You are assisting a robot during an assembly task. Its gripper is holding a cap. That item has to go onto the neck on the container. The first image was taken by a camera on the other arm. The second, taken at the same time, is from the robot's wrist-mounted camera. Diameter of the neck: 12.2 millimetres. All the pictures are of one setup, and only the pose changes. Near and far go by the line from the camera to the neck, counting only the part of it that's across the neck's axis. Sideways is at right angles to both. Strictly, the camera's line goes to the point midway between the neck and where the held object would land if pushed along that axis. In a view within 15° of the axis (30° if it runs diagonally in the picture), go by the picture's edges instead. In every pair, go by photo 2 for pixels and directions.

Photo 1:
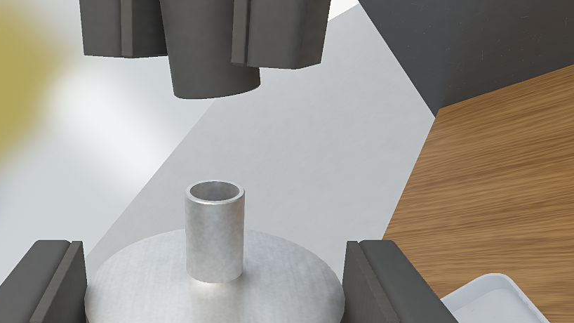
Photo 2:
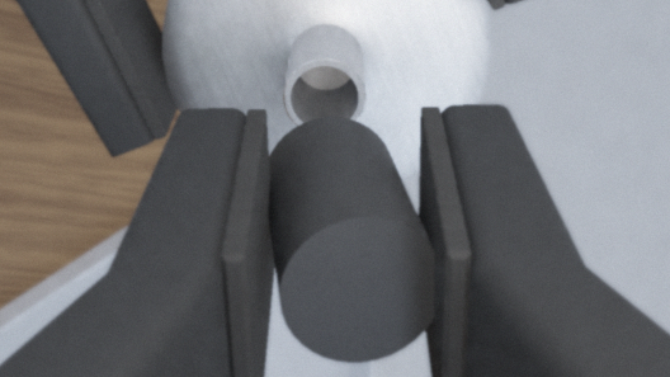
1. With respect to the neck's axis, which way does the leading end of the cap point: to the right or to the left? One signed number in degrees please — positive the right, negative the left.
-7.6
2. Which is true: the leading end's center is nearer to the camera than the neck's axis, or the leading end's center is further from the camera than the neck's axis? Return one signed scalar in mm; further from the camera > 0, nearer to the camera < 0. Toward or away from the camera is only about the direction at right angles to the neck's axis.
3.3
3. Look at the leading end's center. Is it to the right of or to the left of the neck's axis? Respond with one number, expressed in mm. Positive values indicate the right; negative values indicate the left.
0.9
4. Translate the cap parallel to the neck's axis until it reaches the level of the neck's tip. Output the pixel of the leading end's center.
(330, 119)

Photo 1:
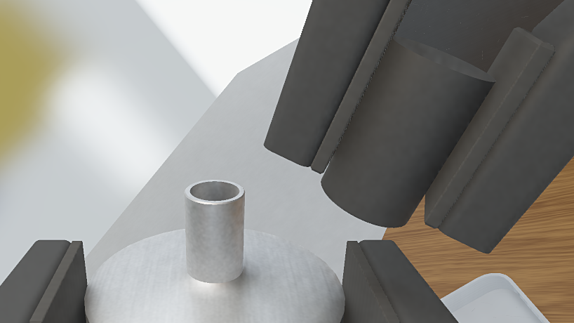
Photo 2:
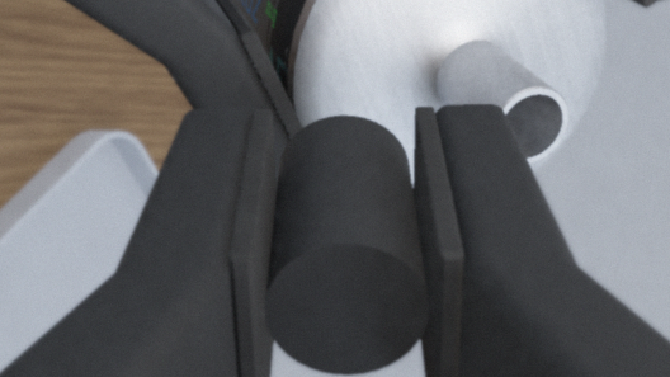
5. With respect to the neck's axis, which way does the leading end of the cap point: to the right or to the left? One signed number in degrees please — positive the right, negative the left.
15.8
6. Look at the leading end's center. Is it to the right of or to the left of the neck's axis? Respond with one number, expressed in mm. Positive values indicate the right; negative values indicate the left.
-22.2
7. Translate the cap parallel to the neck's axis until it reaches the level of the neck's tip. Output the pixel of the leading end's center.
(337, 161)

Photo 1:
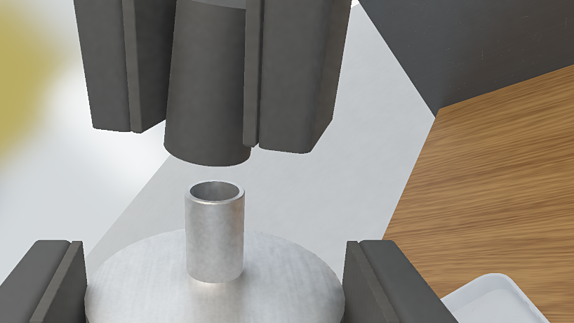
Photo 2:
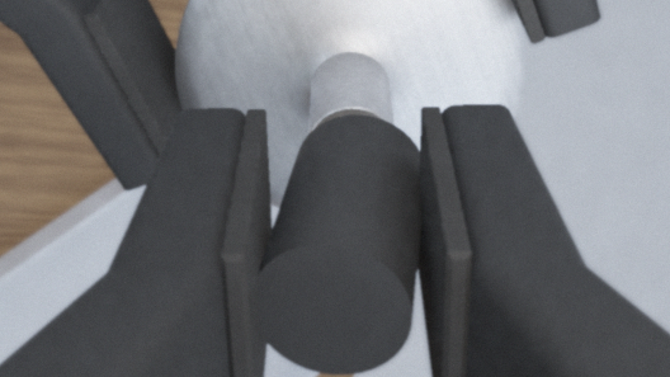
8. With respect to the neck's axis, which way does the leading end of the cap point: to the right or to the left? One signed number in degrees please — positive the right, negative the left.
7.9
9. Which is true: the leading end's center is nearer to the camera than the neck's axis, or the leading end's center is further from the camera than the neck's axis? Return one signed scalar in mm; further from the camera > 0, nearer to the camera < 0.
-1.6
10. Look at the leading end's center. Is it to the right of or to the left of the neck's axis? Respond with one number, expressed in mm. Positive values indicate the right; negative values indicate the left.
1.0
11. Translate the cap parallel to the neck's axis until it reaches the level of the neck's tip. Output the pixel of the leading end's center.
(359, 136)

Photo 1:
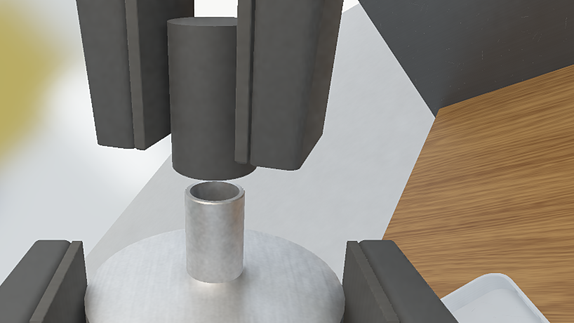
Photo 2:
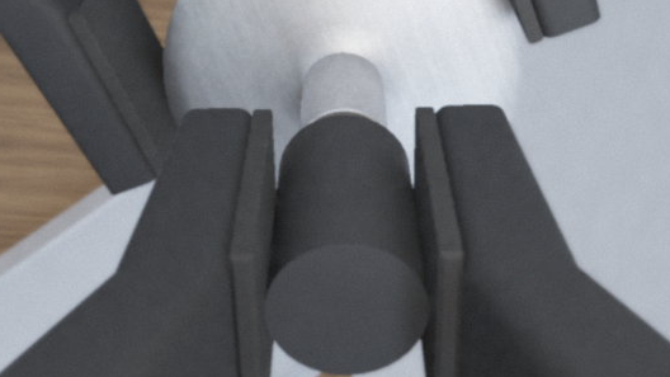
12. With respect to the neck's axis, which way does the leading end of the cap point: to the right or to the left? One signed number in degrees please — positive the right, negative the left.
0.0
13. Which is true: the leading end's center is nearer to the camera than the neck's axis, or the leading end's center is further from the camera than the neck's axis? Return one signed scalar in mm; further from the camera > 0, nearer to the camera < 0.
0.0
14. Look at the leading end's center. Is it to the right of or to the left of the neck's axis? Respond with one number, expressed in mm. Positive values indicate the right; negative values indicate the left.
0.0
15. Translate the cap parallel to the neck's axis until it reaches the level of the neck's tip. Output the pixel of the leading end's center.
(344, 150)

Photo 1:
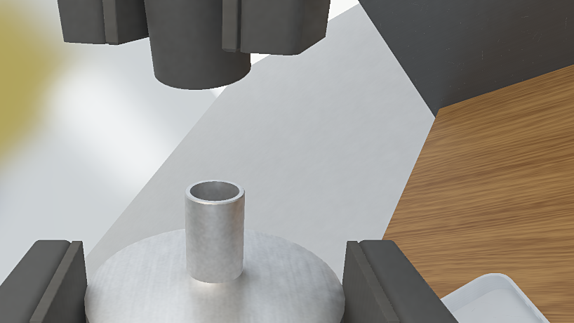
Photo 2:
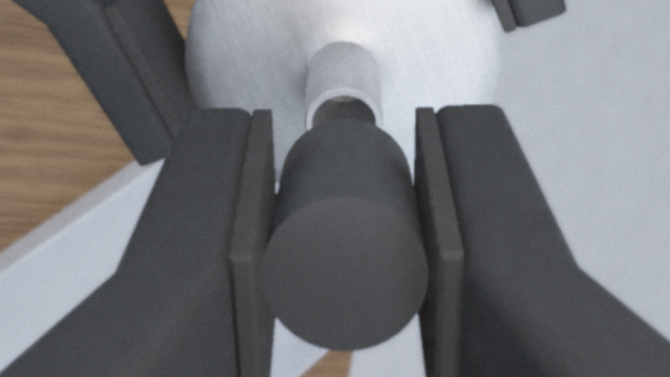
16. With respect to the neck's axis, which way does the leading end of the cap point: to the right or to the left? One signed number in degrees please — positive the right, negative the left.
0.7
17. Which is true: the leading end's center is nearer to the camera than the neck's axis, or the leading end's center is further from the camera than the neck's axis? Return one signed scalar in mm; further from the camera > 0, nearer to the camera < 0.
-5.3
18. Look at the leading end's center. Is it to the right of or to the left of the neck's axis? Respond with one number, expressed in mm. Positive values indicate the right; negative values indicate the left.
0.2
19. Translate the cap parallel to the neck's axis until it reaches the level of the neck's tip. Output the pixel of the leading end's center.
(344, 93)
